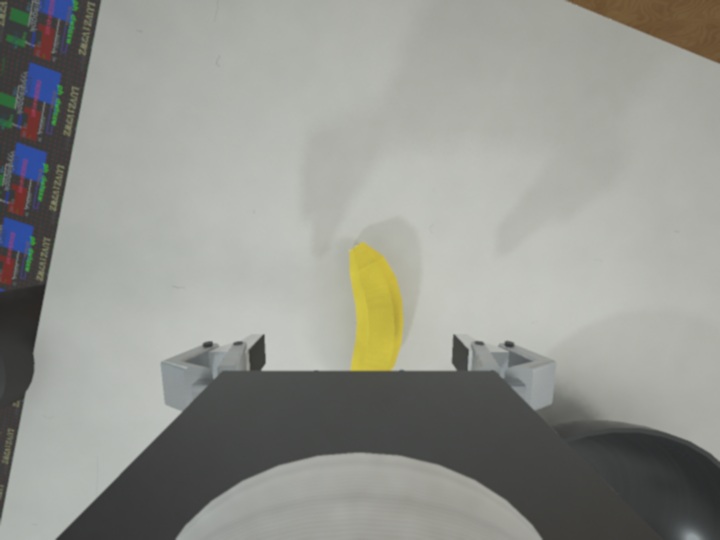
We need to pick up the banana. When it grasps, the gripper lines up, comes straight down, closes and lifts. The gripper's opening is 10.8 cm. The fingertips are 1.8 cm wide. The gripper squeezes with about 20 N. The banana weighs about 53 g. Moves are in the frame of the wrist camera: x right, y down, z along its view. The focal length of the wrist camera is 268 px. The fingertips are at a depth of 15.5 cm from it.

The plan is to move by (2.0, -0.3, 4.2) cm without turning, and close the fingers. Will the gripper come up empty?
No

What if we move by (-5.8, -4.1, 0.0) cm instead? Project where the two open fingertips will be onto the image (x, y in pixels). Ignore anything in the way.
(165, 277) and (352, 277)

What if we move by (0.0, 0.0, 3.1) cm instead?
(281, 335) and (436, 335)

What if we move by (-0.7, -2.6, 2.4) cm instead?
(267, 299) and (429, 299)
